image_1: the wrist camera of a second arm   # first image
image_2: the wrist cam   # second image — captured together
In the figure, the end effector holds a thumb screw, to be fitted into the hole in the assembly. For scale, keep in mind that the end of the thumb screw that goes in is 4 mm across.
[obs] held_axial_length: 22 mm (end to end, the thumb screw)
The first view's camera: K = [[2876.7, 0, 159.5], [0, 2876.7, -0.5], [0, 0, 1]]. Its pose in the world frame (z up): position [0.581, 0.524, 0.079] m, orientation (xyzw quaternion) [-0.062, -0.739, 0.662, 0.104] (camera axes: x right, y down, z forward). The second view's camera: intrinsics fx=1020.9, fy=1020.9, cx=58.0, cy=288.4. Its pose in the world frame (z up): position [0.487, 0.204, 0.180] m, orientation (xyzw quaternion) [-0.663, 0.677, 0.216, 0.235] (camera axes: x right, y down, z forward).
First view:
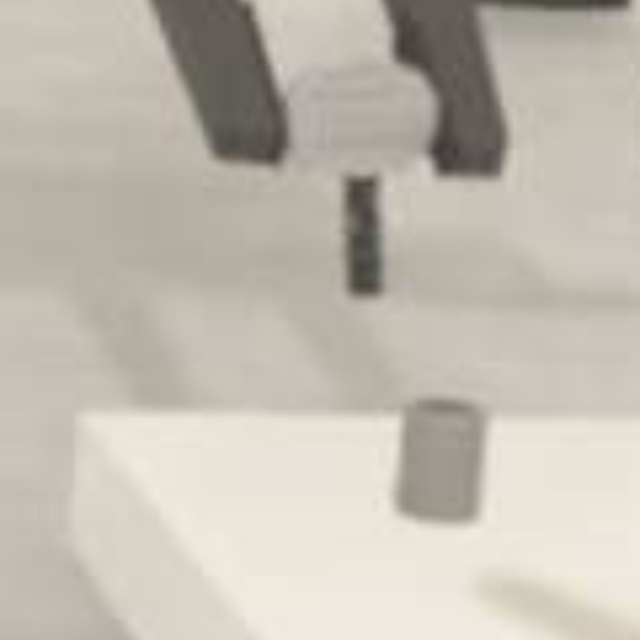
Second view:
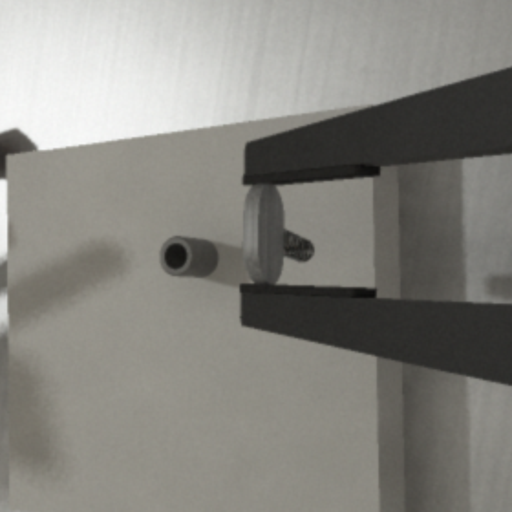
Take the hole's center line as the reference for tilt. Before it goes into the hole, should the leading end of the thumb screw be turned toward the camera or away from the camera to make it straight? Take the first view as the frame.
away

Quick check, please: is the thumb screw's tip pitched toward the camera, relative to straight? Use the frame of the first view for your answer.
Yes
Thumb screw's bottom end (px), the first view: [364, 296]
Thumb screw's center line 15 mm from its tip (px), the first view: [359, 137]
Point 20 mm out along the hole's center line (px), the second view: [113, 250]
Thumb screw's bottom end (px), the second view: [303, 250]
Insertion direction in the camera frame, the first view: [-0.07, 0.99, 0.10]
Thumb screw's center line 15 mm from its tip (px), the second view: [268, 236]
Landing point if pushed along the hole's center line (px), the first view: [361, 337]
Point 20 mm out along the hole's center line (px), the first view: [465, 174]
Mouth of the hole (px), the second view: [175, 256]

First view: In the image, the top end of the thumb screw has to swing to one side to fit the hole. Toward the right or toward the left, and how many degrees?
Toward the right, 6°
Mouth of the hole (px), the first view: [446, 407]
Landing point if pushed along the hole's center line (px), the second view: [312, 252]

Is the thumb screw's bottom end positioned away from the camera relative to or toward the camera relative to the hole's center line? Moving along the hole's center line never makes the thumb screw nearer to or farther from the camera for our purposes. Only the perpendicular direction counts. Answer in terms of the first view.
Away

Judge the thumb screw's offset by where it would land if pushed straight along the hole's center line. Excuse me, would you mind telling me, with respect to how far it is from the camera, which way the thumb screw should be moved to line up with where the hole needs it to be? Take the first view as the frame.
Nearer the camera

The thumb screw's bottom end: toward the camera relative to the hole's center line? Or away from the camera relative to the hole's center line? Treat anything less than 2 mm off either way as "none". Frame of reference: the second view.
Toward

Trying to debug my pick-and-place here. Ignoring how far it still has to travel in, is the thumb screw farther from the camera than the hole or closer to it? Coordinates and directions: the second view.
Closer
